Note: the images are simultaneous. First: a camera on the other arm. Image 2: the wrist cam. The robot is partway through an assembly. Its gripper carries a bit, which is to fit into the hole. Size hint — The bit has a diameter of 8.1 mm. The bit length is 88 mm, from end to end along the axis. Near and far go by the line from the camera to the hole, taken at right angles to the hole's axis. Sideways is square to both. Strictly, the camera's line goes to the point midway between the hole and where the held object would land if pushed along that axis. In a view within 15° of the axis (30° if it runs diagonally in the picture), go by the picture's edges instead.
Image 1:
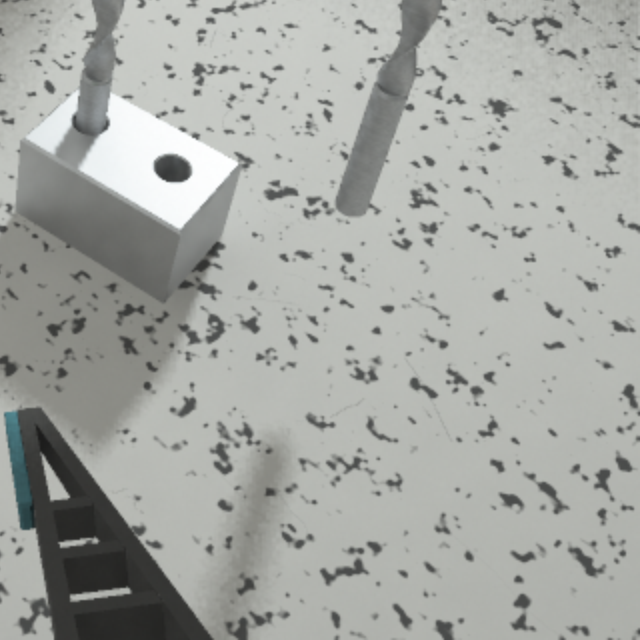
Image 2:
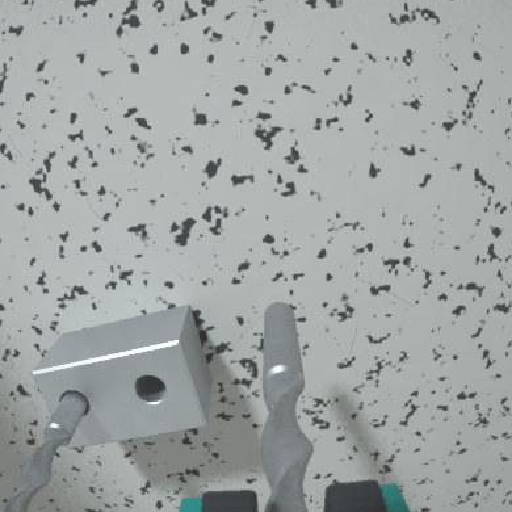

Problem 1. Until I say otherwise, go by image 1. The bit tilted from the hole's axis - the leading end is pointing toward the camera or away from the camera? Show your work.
Leading end at [350, 207]
50 mm back along its center line: [404, 50]
If it were straight, that would be at [410, 60]
The difference has a component of 8.2 px away from the camera
At about 2.92 px/mm, that's 8.2 / 2.92 = 2.8 mm
Its back end leans asin(2.8 / 50) = 3° that way, so its leading end points toward the camera
So: toward
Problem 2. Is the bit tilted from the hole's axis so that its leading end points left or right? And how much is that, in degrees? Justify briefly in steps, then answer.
Leading end at [350, 207]
50 mm back along its center line: [404, 50]
If it were straight, that would be at [410, 60]
The difference has a component of 7.2 px left
At about 4.75 px/mm, that's 7.2 / 4.75 = 1.5 mm
Its back end leans asin(1.5 / 50) = 2° that way, so its leading end points right
So: right, 2°
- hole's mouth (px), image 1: [172, 168]
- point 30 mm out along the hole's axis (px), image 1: [191, 84]
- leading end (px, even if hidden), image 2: [279, 315]
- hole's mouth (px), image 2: [150, 389]
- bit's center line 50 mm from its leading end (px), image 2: [285, 415]
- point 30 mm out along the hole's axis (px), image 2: [129, 452]
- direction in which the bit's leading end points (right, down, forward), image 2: [0.01, -0.31, 0.95]
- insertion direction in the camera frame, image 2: [-0.04, -0.34, 0.94]
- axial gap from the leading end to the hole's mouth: 2.4 mm
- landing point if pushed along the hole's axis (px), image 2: [278, 312]
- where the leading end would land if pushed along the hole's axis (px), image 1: [347, 213]
